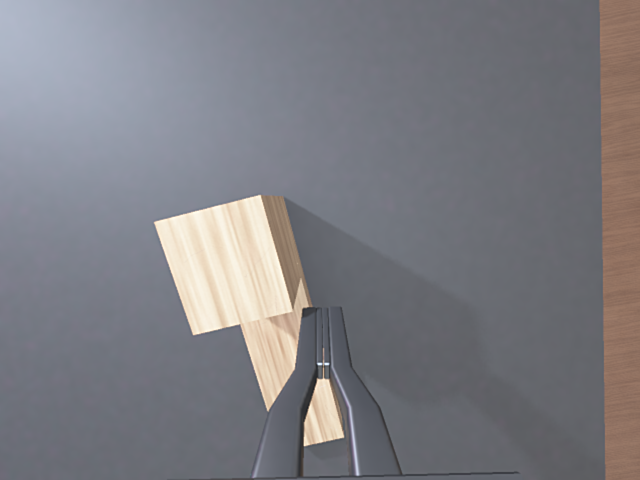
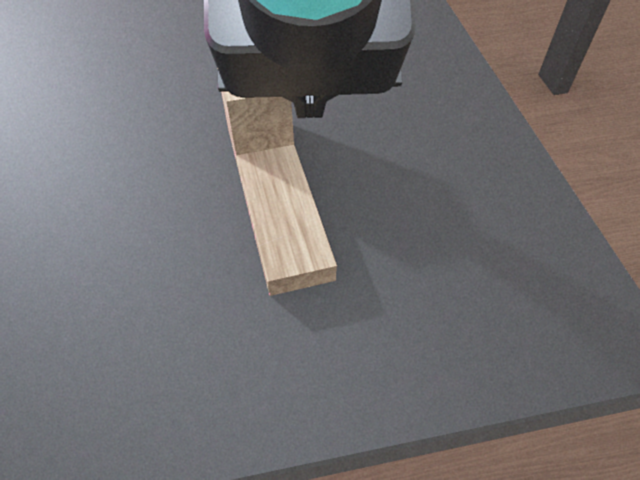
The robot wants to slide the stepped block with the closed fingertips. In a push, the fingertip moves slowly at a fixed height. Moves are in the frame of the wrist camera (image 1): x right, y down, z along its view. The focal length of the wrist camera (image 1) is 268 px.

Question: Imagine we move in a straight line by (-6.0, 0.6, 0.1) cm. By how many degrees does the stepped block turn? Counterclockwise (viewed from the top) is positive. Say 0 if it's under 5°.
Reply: 0

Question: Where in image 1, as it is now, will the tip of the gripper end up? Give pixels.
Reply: (197, 327)

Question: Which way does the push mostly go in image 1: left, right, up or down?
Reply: left

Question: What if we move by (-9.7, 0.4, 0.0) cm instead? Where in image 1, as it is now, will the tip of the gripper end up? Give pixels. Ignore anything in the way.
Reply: (117, 324)

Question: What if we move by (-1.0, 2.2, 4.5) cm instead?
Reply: (306, 329)

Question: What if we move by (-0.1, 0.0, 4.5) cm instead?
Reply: (320, 295)
